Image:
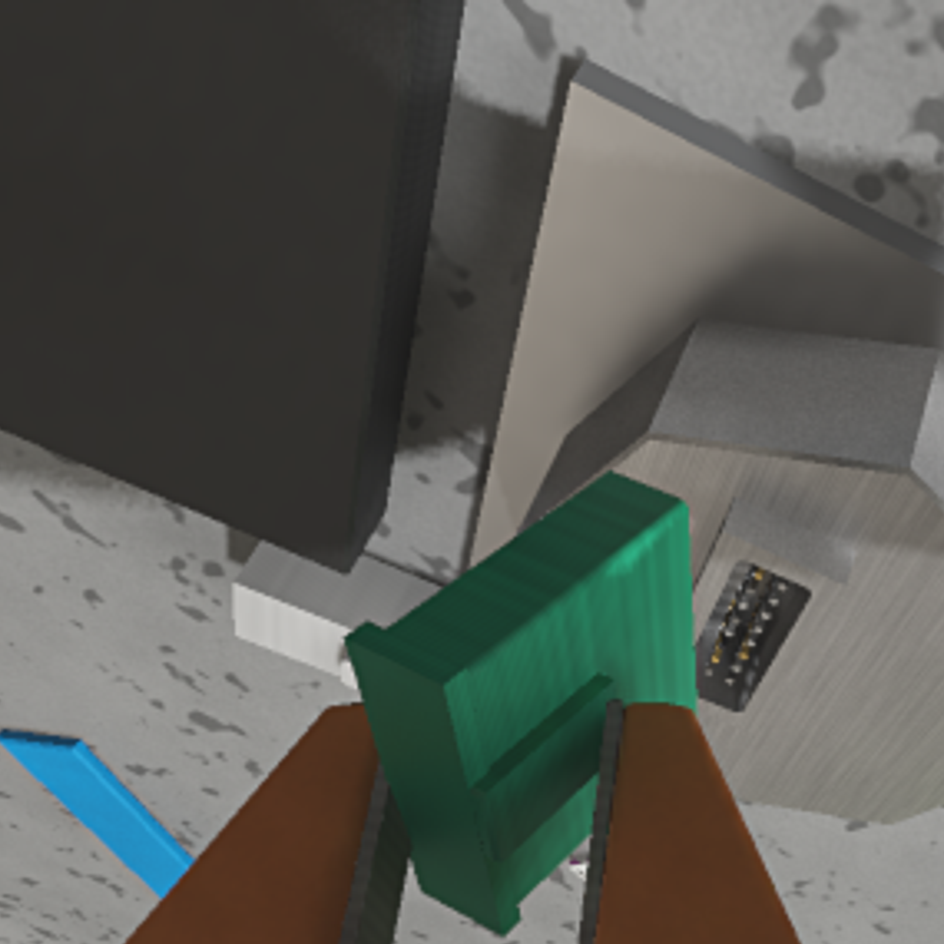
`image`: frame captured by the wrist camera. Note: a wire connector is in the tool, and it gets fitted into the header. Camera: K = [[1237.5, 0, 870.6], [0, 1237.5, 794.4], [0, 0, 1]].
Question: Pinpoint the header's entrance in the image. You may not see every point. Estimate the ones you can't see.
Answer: [739, 642]
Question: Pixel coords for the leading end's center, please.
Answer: [657, 607]
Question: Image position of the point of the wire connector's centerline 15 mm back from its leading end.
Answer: [532, 713]
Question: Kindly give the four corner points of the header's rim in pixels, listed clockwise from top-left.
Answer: [738, 557], [814, 591], [741, 715], [674, 687]
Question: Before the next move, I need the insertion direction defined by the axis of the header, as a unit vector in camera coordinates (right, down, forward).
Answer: [0.19, -0.81, 0.56]
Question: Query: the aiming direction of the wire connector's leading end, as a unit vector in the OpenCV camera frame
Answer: [0.49, -0.61, 0.63]
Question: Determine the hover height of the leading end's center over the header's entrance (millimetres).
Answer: 18
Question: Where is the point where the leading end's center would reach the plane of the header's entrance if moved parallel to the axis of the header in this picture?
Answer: [714, 461]
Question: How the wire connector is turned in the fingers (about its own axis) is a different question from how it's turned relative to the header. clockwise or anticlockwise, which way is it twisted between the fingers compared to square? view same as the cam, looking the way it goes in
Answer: clockwise
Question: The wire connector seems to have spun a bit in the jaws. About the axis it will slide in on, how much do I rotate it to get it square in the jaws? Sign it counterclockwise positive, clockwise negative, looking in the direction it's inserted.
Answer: 5°
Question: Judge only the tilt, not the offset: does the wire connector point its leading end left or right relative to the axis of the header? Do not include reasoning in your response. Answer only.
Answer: right
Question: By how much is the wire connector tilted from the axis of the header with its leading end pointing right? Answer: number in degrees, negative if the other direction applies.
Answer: 21
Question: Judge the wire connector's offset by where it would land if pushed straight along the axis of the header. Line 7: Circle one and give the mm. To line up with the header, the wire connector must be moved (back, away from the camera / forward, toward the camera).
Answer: Back, away from the camera, 22 mm
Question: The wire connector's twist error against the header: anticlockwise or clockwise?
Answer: The twist error is anticlockwise.
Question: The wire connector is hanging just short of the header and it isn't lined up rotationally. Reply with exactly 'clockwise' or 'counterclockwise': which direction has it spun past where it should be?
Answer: counterclockwise
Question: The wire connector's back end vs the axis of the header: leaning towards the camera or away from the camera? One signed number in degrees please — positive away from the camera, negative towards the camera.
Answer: -4
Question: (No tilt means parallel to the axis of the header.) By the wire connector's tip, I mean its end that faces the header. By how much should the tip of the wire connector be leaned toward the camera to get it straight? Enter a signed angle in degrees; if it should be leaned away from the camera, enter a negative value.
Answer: 4°
